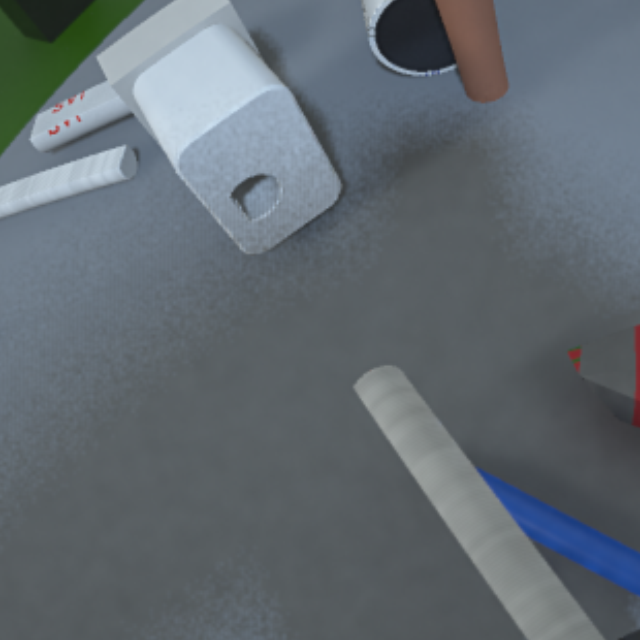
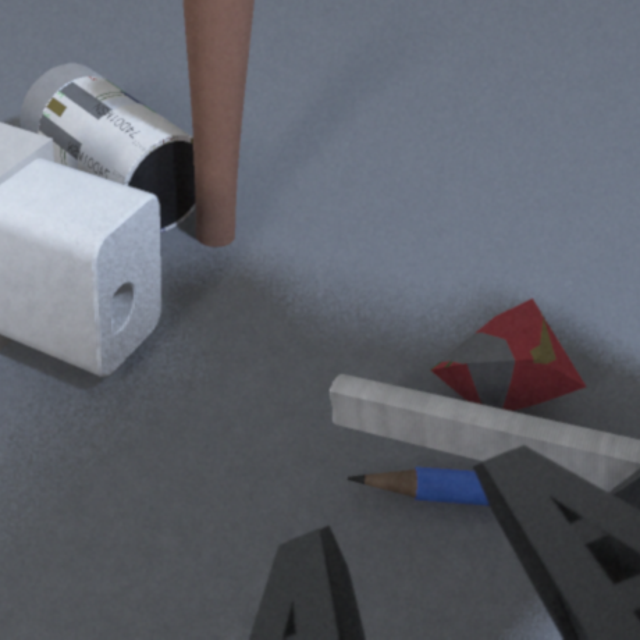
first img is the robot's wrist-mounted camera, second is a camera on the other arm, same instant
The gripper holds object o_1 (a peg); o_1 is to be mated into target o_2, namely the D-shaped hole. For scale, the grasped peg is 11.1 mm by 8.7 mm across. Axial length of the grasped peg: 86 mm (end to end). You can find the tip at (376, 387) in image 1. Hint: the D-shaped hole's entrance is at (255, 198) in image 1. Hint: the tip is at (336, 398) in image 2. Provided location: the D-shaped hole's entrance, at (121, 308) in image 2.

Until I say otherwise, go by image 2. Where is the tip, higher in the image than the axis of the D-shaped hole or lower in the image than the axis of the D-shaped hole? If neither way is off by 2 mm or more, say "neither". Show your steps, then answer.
Tip at (336, 398), D-shaped hole at (121, 308)
Gap along the axis ≈ 58.1 mm
Pushed straight in, it lands at (117, 313)
Its miss has a component of 6.3 px toward the bottom of the picture
Scale that way ≈ 4.15 px/mm
Offset = 6.3 / 4.15 = 1.5 mm
So: neither
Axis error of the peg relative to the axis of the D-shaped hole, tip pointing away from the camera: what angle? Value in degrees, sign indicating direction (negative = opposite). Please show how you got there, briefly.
If it were straight, the peg would be seen about 75° from end-on
It's seen about 69° from end-on
Its tail end leans 75 - 69 = 6° nearer to the camera, so its tip points further from the camera
So: +6
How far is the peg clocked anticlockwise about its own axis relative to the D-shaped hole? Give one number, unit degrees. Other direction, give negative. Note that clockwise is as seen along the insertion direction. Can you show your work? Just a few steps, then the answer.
Across its tip, its midline runs from (334, 378) to (338, 418)
Matched to the D-shaped hole, that would run from (334, 378) to (338, 418)
So it's rolled about 0°
So: 0
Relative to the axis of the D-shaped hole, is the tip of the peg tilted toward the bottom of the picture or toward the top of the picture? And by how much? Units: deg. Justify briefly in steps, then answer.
Tip at (336, 398)
50 mm back along its center line: (569, 453)
If it were straight, that would be at (565, 487)
The difference has a component of 33.0 px toward the top of the picture
At about 5.09 px/mm, that's 33.0 / 5.09 = 6.5 mm
Its tail end leans asin(6.5 / 50) = 7° that way, so its tip points toward the bottom of the picture
So: Down, 7°
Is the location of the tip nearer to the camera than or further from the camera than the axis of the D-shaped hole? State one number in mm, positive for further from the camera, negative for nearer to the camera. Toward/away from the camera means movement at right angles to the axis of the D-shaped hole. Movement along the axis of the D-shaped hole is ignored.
-0.6
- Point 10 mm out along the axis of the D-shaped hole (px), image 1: (272, 224)
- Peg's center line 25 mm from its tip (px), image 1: (446, 486)
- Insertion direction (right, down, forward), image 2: [-0.86, -0.25, 0.44]
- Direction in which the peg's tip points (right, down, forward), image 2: [-0.85, -0.10, 0.51]
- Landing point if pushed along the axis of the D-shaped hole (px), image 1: (251, 204)
